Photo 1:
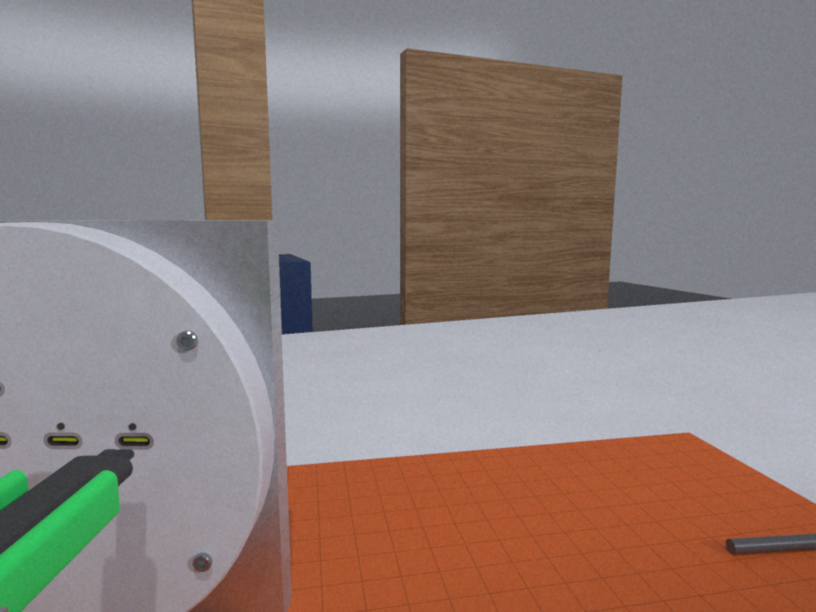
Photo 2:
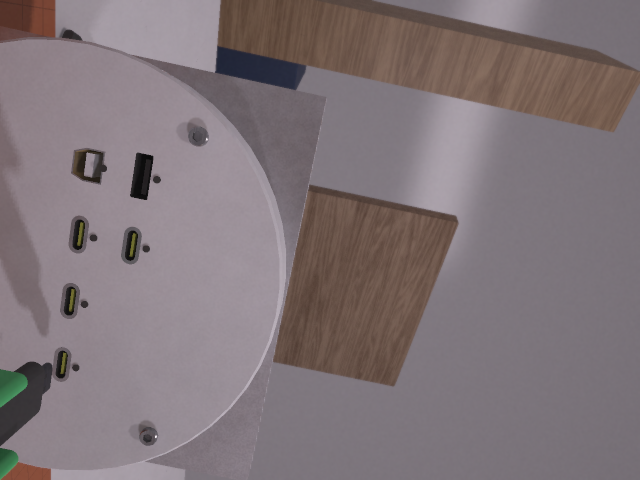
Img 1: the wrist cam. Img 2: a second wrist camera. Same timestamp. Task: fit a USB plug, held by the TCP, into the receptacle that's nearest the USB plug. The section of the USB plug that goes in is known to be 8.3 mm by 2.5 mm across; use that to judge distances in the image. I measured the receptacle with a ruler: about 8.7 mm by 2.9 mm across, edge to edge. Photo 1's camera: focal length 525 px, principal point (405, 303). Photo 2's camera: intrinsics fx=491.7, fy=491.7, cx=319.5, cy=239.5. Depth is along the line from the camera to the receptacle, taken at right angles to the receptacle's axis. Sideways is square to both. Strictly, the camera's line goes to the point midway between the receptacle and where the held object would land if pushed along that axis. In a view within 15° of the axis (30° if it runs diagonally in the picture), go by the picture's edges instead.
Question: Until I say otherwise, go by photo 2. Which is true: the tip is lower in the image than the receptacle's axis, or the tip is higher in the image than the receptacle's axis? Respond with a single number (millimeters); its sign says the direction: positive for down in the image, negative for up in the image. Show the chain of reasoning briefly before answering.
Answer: Tip at (47, 376), receptacle at (61, 364)
Gap along the axis ≈ 7.5 mm
Pushed straight in, it lands at (61, 364)
Its miss has a component of 0.1 px down in the image
Scale that way ≈ 3.49 px/mm
Offset = 0.1 / 3.49 = 0.0 mm
=> 0.0
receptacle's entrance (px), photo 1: (134, 441)
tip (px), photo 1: (118, 453)
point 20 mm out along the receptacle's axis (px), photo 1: (89, 477)
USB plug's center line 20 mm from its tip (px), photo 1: (68, 493)
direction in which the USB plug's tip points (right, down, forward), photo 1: [0.01, -0.16, 0.99]
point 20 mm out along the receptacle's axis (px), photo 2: (19, 397)
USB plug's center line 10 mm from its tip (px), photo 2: (25, 393)
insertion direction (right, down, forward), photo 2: [0.01, -0.16, 0.99]
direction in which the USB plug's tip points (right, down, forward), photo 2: [0.01, -0.17, 0.99]
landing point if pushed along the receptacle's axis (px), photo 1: (134, 441)
